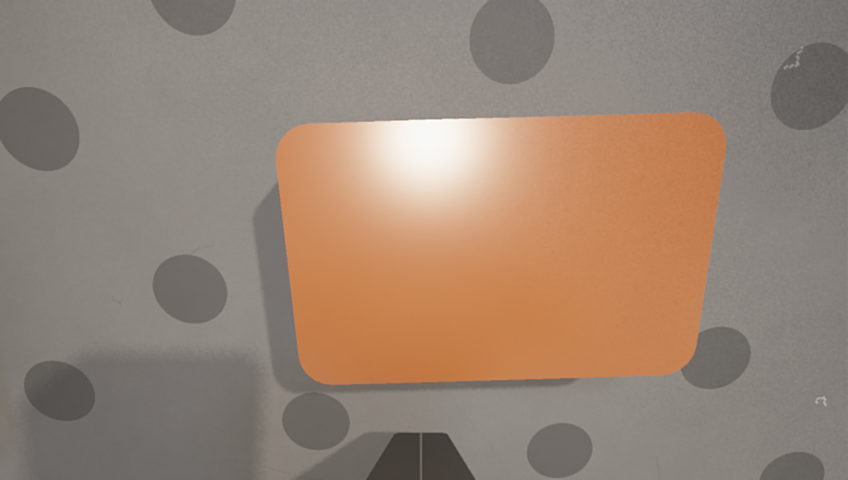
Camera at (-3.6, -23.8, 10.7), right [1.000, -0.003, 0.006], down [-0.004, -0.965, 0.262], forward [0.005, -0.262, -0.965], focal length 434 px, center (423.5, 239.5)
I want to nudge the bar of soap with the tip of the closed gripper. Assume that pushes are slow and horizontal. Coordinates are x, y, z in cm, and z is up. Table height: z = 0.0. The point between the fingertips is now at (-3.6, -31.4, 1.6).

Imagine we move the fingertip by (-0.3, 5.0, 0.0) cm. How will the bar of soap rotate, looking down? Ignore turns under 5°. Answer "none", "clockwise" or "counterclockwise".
clockwise

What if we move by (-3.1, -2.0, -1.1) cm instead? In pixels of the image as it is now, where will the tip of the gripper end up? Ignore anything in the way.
(312, 472)
